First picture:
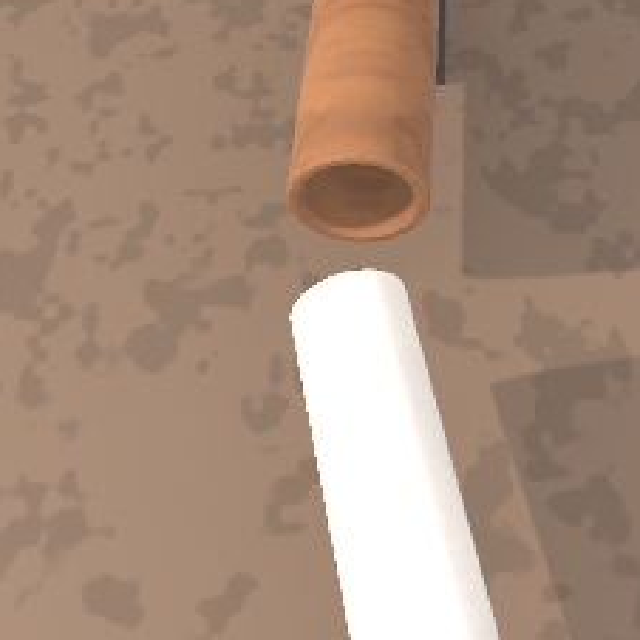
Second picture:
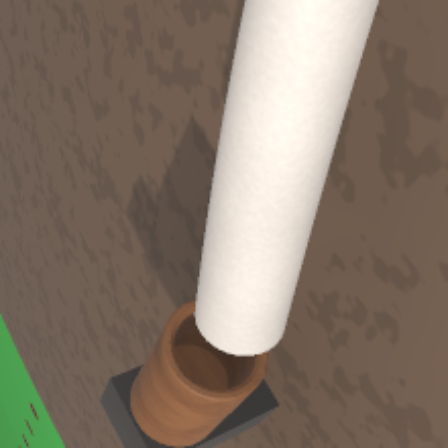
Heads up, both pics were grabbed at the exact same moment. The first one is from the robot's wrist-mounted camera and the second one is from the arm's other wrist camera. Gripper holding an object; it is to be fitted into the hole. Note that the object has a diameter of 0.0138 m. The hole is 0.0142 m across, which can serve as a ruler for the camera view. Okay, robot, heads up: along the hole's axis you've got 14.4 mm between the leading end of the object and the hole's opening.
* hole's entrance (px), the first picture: (358, 202)
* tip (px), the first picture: (348, 306)
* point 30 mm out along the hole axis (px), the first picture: (337, 435)
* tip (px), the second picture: (240, 317)
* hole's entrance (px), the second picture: (216, 347)
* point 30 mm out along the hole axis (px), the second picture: (270, 277)
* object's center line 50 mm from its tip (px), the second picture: (298, 52)
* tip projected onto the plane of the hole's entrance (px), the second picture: (217, 347)
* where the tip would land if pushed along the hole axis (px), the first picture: (358, 202)

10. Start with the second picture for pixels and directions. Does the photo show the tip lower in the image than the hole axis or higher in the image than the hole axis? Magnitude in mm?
higher, 0.1 mm

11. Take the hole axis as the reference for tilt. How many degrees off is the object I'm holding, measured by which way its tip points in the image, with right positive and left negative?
11°

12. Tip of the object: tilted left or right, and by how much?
Right by 11°

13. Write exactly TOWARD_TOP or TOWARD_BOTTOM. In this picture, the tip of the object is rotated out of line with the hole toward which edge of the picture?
TOWARD_BOTTOM

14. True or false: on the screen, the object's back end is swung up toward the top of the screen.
True

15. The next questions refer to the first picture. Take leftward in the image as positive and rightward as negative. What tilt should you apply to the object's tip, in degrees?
-16°
